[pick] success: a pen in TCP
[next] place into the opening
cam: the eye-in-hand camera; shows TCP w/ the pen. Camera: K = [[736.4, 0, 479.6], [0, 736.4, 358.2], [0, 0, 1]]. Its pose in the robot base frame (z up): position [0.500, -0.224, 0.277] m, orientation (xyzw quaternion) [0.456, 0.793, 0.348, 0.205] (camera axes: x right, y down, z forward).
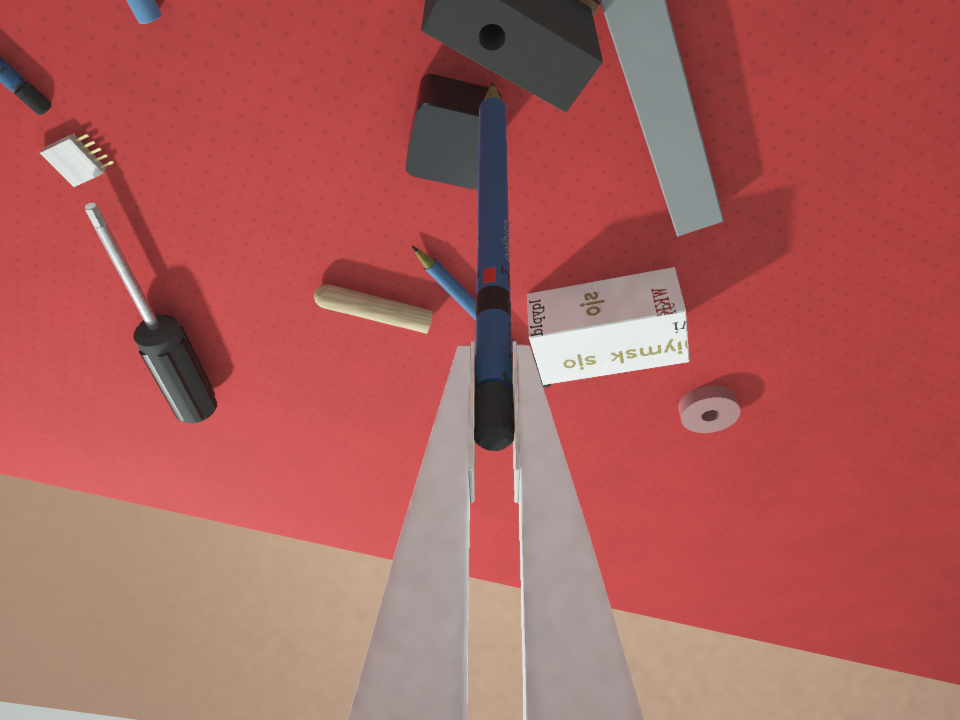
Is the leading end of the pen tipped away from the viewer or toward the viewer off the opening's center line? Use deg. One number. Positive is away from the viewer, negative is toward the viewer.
-3
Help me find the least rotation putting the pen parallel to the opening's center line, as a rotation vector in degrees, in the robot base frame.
[1, -3, 0]
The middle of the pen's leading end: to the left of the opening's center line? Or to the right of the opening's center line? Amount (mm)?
0.0 mm
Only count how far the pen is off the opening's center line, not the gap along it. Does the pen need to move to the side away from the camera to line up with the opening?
Yes
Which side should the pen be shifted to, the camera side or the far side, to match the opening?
The far side, 0.6 mm.
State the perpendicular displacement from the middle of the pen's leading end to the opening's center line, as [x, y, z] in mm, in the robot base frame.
[0.5, 0.3, 0.0]
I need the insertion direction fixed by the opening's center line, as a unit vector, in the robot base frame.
[0.00, 0.00, -1.00]
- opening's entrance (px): (492, 37)
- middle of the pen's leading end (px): (492, 83)
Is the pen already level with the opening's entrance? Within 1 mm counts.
no
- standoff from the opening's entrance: 31.2 mm
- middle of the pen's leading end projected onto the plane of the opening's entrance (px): (492, 35)
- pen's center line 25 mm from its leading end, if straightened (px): (492, 129)
